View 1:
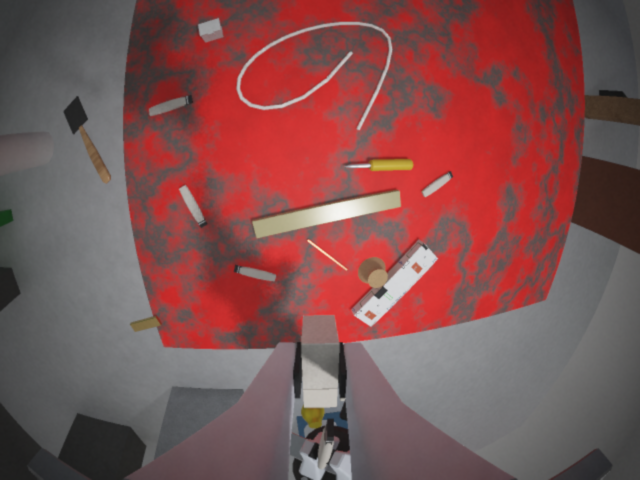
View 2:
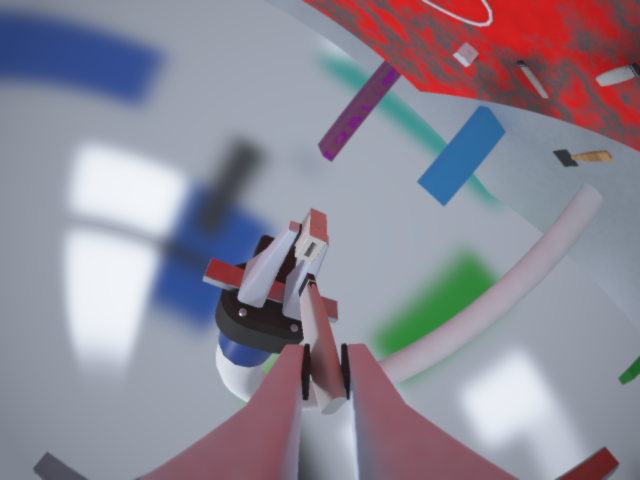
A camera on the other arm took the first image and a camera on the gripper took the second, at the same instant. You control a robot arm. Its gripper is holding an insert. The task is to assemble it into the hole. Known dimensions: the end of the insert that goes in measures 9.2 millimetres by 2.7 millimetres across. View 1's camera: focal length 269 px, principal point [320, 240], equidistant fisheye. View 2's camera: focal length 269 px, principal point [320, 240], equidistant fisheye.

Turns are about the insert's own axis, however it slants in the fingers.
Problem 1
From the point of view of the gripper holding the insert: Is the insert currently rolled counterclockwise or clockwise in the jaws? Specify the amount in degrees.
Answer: clockwise, 25.6°
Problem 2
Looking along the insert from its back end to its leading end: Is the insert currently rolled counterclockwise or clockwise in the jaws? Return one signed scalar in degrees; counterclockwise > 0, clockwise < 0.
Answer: -25.6
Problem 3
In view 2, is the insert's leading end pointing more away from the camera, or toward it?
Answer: away
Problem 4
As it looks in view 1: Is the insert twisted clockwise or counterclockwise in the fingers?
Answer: counterclockwise
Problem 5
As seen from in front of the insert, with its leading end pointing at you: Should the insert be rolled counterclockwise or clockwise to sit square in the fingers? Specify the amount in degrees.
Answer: clockwise, 25.6°
